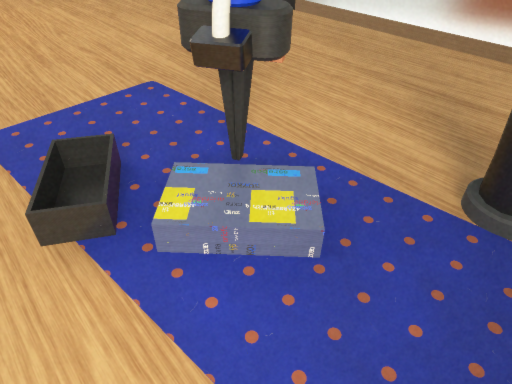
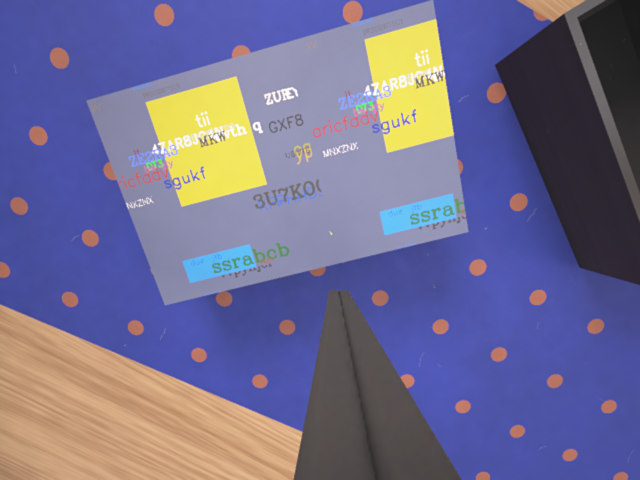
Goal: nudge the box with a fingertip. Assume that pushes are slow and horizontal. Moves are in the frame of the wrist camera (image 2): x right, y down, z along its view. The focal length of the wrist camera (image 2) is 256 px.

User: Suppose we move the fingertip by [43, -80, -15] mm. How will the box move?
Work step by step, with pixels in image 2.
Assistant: The push goes from [338, 299] to [429, 141].
In image 2, it goes mostly up.
The center of mass is at [289, 172]. Projected to the push's height, it's at [286, 169].
The push's line passes right of the center of mass.
Pushing up, right of the center of mass, turns it counterclockwise.
Answer: It slides, and turns counterclockwise by about 30° (seen from above).
